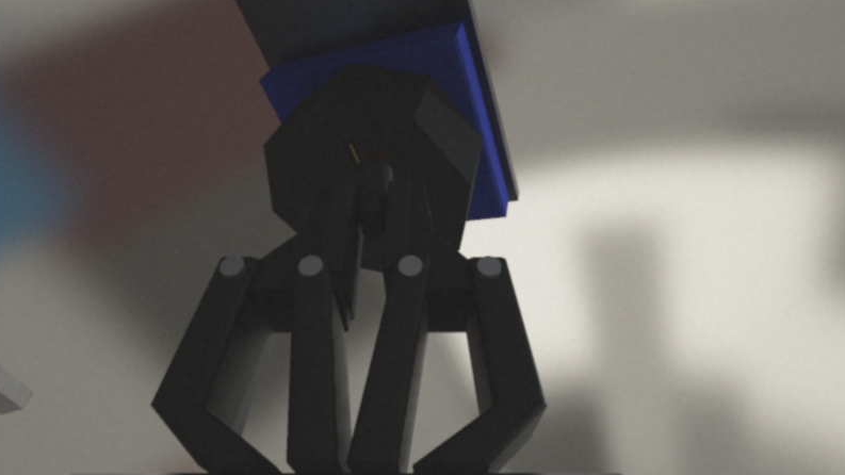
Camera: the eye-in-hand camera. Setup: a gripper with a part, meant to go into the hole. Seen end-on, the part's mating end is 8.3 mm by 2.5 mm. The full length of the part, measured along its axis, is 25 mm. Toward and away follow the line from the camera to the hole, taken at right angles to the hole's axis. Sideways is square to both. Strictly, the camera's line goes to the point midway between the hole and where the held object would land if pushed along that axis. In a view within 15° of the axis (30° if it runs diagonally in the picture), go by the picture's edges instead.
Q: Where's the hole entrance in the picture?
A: (353, 155)
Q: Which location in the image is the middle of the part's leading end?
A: (380, 167)
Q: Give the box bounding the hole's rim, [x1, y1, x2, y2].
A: [344, 141, 362, 167]
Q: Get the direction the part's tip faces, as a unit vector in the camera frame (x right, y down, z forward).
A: [0.00, -0.57, 0.82]
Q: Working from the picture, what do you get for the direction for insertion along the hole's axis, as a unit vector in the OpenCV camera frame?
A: [0.20, -0.61, 0.76]
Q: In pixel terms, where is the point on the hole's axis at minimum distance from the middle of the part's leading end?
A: (344, 170)
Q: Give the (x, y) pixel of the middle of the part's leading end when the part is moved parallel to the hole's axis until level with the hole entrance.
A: (388, 151)
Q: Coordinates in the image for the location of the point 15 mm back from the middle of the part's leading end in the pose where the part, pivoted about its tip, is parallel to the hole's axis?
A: (363, 201)
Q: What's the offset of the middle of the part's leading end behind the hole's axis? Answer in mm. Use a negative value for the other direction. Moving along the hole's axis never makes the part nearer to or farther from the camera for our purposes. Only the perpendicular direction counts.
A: -7.0
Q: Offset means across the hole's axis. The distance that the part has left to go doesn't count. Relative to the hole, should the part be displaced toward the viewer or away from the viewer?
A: Away from the viewer
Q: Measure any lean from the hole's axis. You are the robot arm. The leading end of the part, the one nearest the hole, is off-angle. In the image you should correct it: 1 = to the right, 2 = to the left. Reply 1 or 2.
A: 1
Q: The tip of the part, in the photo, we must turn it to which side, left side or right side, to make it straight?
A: right
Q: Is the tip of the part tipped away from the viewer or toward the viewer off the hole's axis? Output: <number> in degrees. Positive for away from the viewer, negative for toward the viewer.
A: +9
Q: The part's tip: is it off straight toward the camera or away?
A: Away, by 9°.
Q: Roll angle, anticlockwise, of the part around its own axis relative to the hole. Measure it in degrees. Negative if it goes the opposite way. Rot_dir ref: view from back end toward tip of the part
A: -17
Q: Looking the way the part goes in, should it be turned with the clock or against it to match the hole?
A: Against it
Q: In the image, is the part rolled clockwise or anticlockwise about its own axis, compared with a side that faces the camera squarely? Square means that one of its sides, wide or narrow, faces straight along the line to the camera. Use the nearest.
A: anticlockwise
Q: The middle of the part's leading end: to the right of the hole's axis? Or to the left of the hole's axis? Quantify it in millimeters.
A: 7.9 mm right
